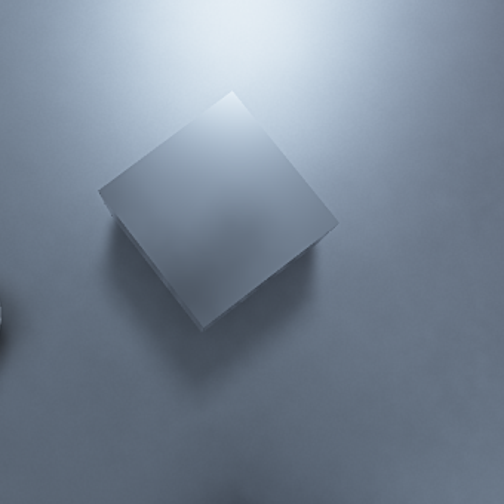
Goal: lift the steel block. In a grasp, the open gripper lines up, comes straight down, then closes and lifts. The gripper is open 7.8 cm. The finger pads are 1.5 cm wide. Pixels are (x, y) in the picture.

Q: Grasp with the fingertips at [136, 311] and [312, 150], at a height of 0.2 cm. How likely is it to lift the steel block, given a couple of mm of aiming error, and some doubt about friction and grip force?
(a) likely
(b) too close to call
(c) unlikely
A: a
